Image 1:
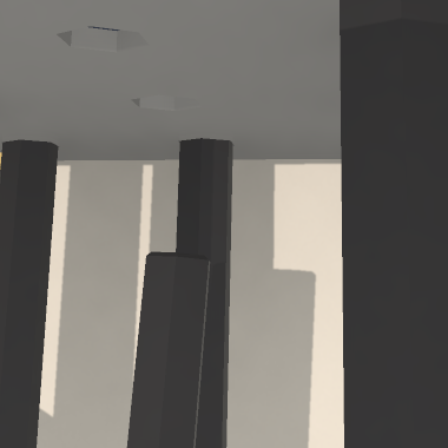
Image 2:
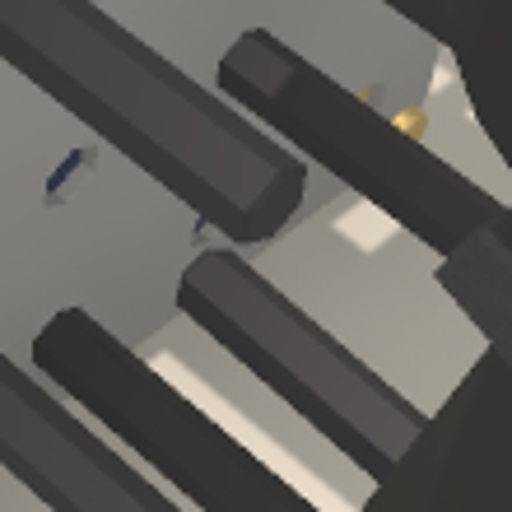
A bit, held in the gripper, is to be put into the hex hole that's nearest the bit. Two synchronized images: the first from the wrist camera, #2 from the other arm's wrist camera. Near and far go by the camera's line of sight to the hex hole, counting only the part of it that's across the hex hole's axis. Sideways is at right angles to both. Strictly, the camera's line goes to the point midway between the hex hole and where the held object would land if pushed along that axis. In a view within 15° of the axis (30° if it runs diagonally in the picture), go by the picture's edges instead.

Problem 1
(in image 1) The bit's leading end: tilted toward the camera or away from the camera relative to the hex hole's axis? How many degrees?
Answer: Away, 1 deg
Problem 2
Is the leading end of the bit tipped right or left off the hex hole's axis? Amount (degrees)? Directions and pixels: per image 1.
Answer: Right, 3 deg
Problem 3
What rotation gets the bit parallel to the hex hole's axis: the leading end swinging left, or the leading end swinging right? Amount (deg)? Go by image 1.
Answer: Left, 3 deg
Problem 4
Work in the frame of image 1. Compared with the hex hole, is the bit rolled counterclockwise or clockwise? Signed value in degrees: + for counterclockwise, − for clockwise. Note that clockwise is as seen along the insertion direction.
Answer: -7
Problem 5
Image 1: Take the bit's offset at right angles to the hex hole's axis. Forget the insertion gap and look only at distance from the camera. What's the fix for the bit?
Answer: Move it toward the camera.
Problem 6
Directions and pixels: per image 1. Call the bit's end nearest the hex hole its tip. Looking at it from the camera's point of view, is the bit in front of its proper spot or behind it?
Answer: behind
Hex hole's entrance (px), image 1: (166, 103)
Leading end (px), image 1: (179, 254)
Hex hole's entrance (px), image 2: (71, 176)
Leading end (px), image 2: (199, 273)
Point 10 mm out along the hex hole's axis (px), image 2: (136, 229)
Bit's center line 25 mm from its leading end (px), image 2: (371, 422)
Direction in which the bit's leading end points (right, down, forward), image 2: [-0.62, -0.56, 0.55]
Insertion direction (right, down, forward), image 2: [-0.66, -0.55, 0.51]
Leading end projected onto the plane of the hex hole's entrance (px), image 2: (82, 178)
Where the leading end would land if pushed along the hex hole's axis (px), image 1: (184, 106)
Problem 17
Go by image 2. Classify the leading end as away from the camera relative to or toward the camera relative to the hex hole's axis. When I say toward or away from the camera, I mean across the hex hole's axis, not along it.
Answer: Away
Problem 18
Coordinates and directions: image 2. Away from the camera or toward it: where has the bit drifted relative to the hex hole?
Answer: Away from it
